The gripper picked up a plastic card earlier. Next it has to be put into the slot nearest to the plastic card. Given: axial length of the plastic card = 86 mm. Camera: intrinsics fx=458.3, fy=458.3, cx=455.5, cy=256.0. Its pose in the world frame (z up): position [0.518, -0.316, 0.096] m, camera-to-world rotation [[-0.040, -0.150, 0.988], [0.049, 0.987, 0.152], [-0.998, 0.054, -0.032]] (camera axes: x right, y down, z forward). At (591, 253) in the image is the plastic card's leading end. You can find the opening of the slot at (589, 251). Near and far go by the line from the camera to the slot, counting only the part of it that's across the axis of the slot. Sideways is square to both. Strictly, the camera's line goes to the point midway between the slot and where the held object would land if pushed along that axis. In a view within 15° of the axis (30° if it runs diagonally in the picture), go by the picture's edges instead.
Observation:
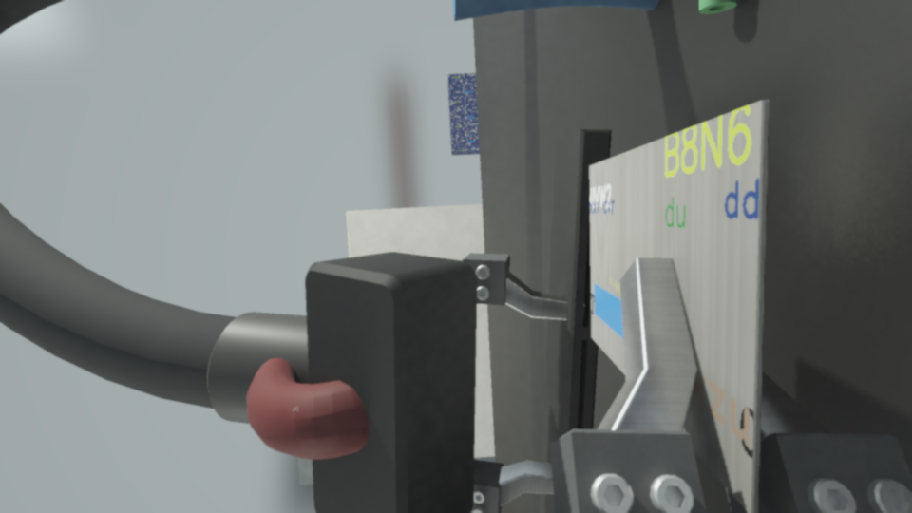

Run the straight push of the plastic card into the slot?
No. Swing the plastic card's back end 2° toward the bottom of the picture and 2° to the far side, pivoting on its leading end. Roll it 3° clockwise, as seen from its back end. Shift the plastic card 4.4 mm to the far side. Then slide it straight in.

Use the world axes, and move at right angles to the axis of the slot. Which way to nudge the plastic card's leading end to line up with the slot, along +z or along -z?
-z

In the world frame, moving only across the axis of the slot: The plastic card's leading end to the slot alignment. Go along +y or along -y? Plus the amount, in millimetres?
+y, 2.0 mm

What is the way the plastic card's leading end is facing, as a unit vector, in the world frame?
[1.00, 0.05, -0.08]

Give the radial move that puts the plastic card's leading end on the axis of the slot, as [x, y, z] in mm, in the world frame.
[-0.3, 2.0, -3.9]

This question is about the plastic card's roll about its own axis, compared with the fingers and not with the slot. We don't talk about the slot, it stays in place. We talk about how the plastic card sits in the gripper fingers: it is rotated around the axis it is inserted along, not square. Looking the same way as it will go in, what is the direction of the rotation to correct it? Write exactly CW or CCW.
CW

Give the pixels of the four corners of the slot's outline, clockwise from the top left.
(591, 172), (597, 172), (588, 326), (582, 326)

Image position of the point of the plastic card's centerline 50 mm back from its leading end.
(652, 276)

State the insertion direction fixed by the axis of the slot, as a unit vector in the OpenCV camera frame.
[0.03, -0.15, 0.99]

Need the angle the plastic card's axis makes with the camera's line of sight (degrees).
15°

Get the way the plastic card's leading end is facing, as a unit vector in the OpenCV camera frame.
[0.04, -0.10, 0.99]

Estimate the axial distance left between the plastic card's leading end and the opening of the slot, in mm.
17.3 mm

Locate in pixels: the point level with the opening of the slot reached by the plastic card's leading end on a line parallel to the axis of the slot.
(578, 246)
